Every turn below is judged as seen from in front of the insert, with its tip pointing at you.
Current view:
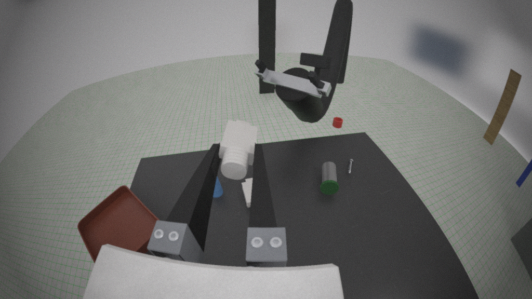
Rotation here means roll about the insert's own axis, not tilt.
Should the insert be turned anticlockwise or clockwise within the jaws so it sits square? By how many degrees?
16.6 deg clockwise
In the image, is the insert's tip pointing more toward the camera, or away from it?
Away
